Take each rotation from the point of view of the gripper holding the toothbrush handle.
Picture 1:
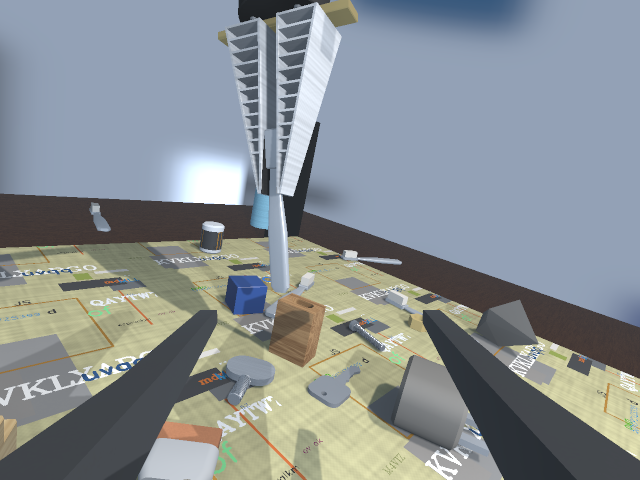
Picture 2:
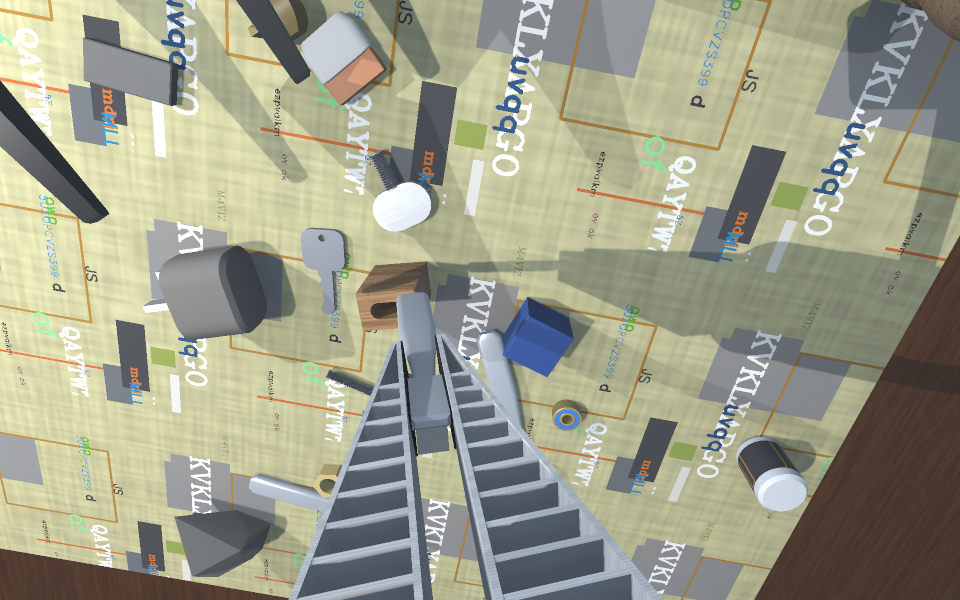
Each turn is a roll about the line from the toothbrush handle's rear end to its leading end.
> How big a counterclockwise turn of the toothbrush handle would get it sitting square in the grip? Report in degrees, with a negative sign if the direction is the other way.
3.6
